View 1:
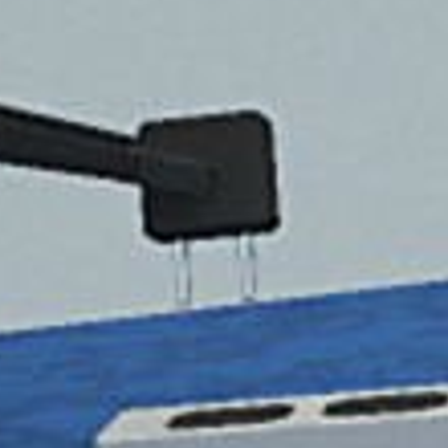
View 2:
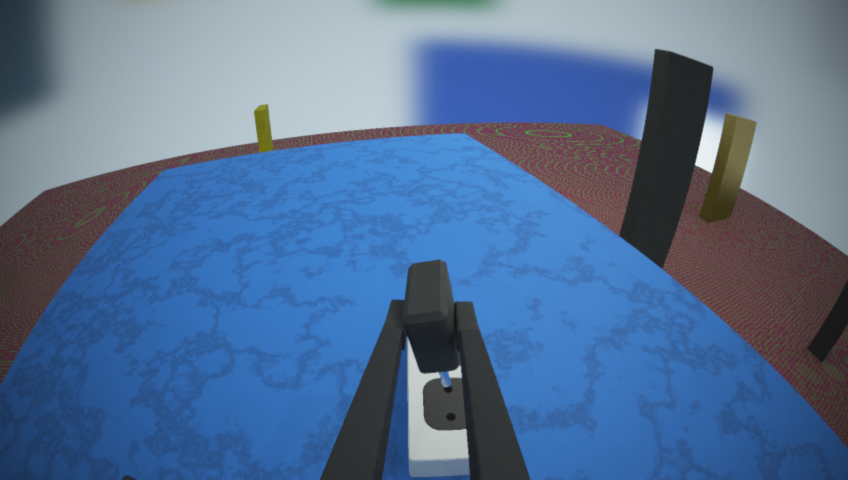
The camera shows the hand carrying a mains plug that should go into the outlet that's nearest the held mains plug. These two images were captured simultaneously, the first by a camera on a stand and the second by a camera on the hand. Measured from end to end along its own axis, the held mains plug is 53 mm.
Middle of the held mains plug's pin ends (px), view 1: [217, 303]
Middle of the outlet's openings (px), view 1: [230, 416]
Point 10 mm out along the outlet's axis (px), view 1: [226, 381]
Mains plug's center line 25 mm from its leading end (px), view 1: [211, 215]
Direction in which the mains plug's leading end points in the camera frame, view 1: [0.08, 0.99, -0.14]
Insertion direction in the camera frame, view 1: [0.10, 0.99, 0.07]
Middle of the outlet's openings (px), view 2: [449, 402]
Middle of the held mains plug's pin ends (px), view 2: [446, 368]
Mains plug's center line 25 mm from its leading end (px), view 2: [437, 334]
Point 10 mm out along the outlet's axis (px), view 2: [450, 392]
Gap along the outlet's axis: 32 mm
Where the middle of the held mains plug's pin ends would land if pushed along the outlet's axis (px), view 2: [443, 404]
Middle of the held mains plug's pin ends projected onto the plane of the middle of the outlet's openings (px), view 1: [228, 414]
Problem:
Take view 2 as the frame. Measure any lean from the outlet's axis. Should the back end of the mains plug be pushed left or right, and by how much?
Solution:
Right, 12°
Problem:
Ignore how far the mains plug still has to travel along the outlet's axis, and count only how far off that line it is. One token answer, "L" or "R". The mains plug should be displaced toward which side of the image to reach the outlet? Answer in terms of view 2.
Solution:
R
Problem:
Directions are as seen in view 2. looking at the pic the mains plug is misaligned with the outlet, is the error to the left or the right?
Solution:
to the left
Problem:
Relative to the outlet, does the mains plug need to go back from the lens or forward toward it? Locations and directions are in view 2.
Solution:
Back from the lens, 2 mm.
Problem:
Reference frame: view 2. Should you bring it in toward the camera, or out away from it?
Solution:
Out away from it
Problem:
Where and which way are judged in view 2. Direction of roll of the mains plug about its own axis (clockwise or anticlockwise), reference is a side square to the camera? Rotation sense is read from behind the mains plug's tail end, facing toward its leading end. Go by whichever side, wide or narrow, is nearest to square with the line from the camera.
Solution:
Clockwise
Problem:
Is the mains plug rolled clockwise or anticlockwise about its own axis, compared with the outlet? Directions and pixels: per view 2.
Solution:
Clockwise
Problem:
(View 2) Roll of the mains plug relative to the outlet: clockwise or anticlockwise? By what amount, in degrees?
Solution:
Clockwise, 4°
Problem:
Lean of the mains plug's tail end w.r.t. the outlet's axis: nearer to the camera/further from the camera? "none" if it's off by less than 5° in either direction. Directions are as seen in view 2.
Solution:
none
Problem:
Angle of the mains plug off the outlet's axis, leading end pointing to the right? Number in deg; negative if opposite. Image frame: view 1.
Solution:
-2
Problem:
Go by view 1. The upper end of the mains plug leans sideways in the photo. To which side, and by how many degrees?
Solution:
Right, 2°
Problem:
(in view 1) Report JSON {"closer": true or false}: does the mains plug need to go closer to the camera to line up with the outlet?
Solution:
{"closer": true}
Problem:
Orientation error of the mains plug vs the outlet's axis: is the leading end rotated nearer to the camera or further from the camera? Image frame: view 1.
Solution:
Nearer
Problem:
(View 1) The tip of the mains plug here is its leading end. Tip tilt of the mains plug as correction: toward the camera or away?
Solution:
As correction, the tip should be tilted 12° away from the camera.
